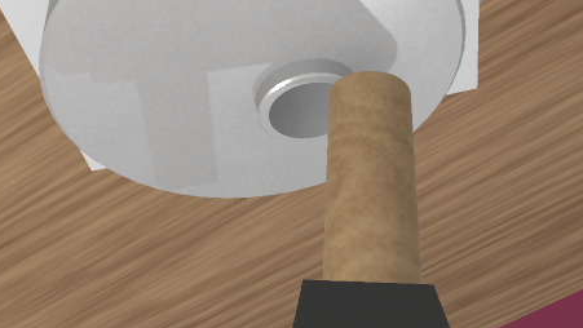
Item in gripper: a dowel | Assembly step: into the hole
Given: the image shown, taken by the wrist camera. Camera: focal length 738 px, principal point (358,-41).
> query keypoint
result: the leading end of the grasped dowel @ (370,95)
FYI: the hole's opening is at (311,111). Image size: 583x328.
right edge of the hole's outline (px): (352,101)
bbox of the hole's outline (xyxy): [268, 82, 352, 138]
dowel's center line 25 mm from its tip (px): (372,249)
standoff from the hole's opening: 2.0 mm
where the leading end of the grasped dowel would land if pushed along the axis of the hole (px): (367,85)
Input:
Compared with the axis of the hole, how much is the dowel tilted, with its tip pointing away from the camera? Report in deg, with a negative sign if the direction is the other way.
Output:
-4
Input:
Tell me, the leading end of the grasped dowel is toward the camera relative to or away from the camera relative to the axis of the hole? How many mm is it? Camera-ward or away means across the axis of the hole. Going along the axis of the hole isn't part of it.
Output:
toward, 3.0 mm
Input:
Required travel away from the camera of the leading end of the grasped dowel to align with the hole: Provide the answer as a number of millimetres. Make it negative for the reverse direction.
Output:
3.0
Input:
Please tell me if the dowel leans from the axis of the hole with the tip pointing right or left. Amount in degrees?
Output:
right, 12 deg
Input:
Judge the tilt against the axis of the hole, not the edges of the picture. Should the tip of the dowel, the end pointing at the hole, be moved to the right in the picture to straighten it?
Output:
No
